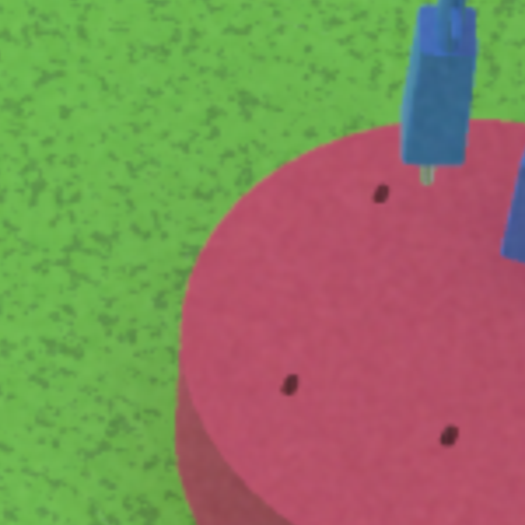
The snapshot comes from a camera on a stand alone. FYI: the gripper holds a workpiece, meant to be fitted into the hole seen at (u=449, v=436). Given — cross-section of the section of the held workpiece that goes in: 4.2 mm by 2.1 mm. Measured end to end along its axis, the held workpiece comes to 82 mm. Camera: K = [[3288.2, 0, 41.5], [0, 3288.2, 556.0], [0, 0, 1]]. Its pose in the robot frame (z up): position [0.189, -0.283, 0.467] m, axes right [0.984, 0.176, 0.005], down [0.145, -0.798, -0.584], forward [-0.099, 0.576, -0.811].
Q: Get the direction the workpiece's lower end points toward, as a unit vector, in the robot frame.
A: [0.00, 0.00, -1.00]
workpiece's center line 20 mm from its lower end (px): [439, 85]
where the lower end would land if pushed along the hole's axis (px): [392, 409]
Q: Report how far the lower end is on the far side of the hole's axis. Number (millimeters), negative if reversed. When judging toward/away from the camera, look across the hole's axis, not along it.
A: 3.7
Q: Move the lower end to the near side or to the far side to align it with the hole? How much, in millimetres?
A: 3.7 mm to the near side
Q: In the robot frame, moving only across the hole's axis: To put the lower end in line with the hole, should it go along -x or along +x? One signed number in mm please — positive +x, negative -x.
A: 10.2
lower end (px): [426, 175]
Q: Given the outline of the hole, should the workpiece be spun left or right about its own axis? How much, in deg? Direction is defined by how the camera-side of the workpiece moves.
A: Unclear from this view: probably between 32° left and 10° right. A closer look or another angle would help.
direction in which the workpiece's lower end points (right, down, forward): [0.00, 0.58, 0.81]
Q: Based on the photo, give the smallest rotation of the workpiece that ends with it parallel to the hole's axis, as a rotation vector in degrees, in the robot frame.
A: [0, 0, 0]
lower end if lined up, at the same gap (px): [489, 202]
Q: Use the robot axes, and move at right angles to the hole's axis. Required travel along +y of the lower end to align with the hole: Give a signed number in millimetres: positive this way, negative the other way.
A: -3.9
